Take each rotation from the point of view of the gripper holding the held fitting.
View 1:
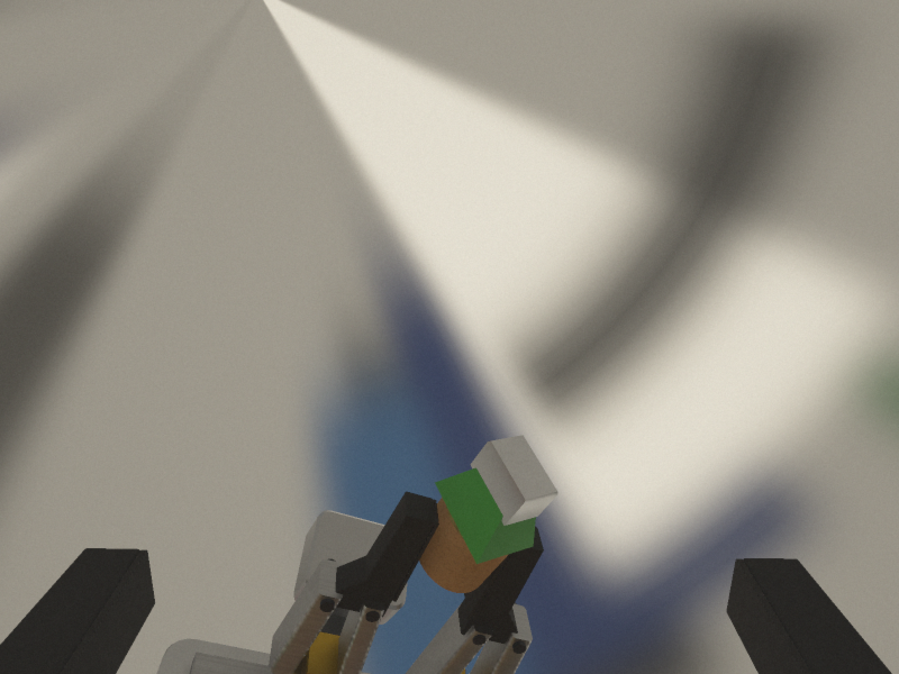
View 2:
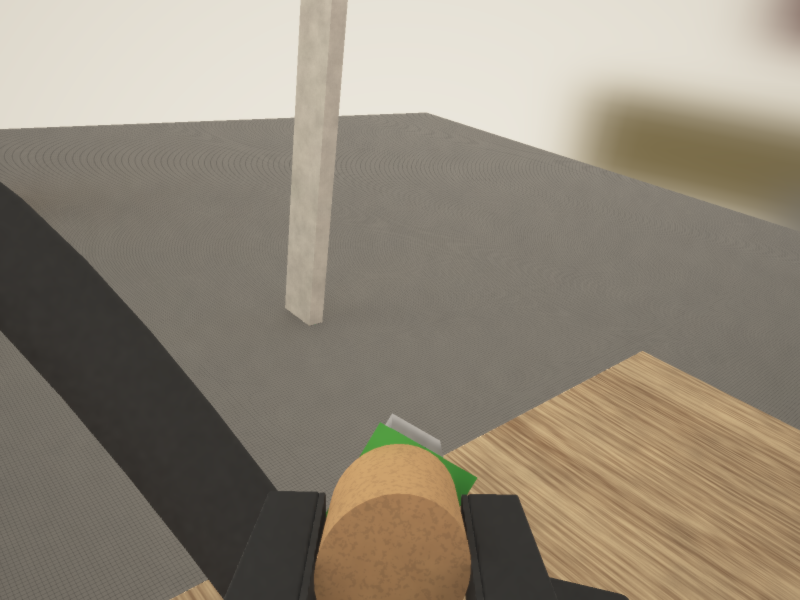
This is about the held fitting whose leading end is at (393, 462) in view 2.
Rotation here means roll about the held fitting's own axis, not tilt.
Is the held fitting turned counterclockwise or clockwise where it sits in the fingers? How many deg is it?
29 degrees clockwise
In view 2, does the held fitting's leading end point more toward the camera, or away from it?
Away
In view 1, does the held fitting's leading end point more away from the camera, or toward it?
Toward
